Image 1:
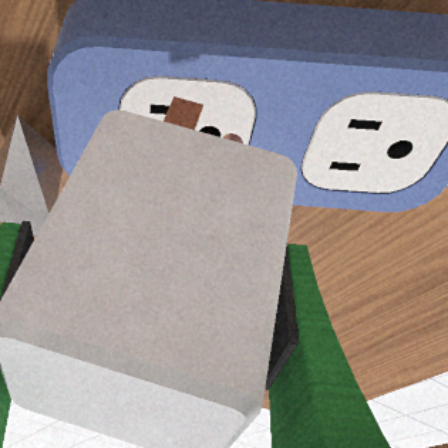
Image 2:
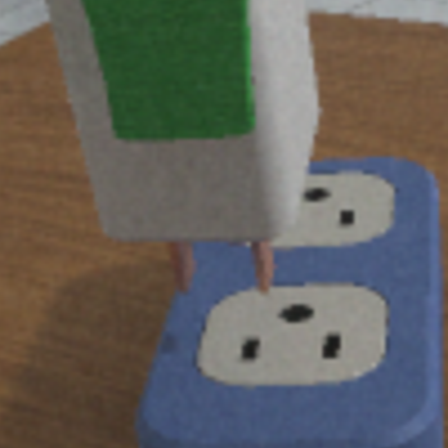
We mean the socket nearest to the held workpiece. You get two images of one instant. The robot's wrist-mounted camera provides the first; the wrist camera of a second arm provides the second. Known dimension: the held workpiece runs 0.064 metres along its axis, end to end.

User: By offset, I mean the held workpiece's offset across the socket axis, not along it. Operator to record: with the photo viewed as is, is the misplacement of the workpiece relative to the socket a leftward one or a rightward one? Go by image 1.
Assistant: Rightward

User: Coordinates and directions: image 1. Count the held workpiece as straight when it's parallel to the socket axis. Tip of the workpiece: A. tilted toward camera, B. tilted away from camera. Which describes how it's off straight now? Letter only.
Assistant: B

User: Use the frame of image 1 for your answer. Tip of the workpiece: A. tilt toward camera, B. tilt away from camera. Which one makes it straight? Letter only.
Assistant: A

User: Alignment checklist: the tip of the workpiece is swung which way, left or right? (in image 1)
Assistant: right

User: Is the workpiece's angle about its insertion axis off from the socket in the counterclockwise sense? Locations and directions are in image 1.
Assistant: No.

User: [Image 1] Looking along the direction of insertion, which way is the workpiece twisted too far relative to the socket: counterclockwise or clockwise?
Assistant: clockwise

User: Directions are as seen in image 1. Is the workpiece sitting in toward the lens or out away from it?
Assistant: in

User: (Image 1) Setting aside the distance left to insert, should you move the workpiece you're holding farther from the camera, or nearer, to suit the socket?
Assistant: Farther
